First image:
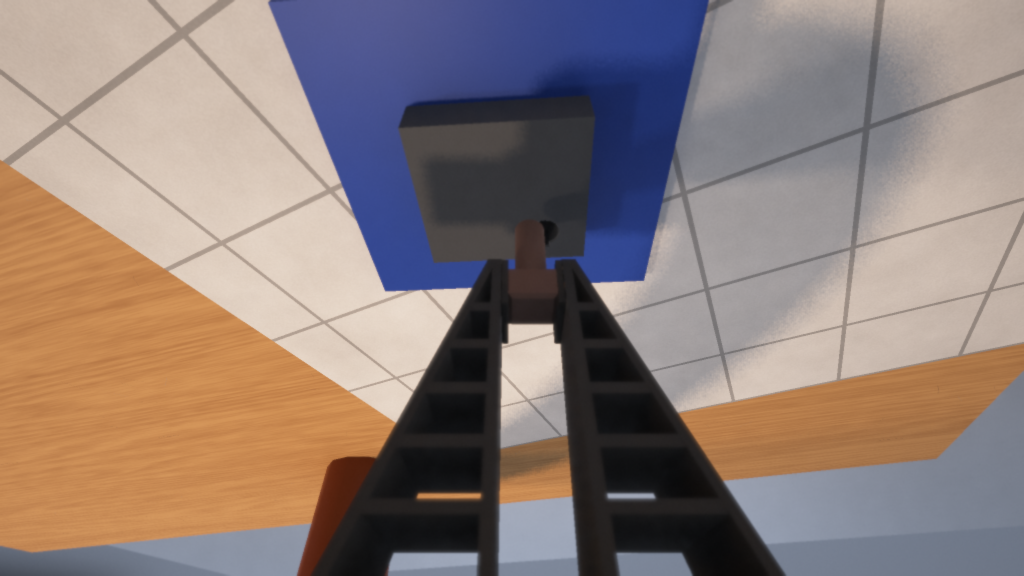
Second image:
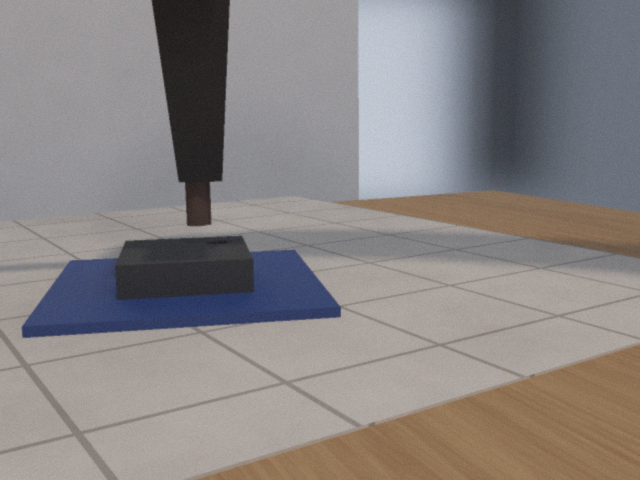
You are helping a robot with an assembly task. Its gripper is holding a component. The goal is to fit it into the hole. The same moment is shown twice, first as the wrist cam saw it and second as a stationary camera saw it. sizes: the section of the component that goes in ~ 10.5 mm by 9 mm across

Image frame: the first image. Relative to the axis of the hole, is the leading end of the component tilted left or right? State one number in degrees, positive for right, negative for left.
0
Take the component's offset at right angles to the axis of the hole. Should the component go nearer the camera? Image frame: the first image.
No
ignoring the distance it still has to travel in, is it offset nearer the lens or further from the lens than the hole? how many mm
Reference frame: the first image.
nearer the lens, 8.4 mm
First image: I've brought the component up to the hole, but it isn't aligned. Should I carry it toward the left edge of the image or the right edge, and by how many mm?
The right edge, 5.0 mm
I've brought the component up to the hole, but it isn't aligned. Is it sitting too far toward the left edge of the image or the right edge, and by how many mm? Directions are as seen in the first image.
The left edge, 5.0 mm
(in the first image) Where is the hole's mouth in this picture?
(544, 232)
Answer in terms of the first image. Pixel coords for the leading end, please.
(529, 230)
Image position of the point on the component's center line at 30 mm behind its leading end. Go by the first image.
(532, 303)
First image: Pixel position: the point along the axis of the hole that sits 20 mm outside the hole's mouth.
(548, 274)
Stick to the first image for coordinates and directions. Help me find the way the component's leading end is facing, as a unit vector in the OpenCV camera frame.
[0.00, -0.73, 0.68]
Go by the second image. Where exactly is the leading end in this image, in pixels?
(197, 224)
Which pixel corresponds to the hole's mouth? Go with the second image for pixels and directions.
(217, 242)
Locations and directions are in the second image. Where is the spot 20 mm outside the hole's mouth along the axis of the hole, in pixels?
(215, 196)
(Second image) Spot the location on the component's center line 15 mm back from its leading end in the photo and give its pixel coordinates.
(196, 189)
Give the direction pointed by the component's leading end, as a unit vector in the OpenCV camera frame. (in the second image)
[0.01, 0.98, 0.17]
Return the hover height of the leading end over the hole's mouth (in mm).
8.8 mm
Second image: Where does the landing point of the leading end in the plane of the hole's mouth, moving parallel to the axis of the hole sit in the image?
(198, 245)
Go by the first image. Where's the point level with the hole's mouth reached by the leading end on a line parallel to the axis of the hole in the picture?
(528, 213)
